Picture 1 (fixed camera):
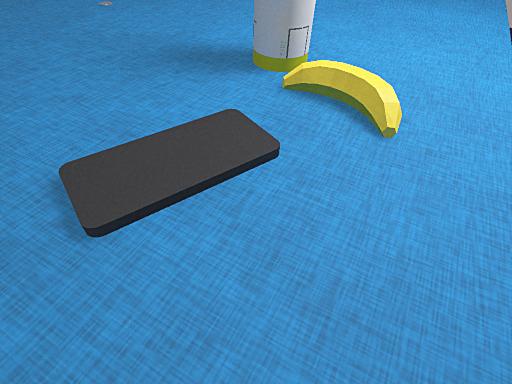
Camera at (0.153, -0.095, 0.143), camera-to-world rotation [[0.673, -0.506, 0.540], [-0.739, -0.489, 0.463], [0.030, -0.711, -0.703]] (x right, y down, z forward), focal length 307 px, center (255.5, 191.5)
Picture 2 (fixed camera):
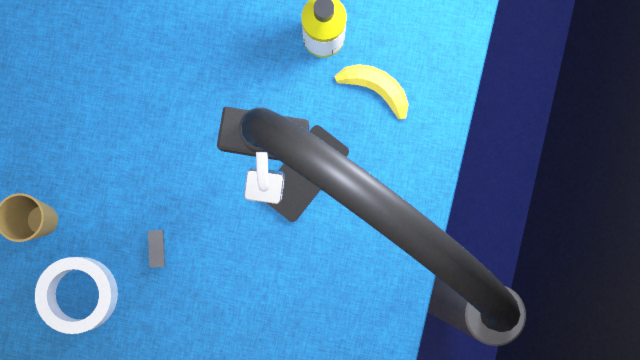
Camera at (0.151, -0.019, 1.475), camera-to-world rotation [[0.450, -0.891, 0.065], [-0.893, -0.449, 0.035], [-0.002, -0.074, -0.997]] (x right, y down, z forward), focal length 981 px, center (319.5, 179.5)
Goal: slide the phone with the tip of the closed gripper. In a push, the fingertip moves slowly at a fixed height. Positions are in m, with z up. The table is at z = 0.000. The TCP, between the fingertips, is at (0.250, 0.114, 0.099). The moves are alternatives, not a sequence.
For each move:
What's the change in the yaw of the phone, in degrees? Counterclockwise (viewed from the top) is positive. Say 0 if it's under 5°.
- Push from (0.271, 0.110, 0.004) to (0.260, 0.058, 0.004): -18
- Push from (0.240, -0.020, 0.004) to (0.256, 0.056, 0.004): 20
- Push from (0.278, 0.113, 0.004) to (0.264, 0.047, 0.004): -27
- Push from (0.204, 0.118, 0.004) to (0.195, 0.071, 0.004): 20
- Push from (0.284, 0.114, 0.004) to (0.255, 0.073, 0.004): 0
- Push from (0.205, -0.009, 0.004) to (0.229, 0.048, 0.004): -10
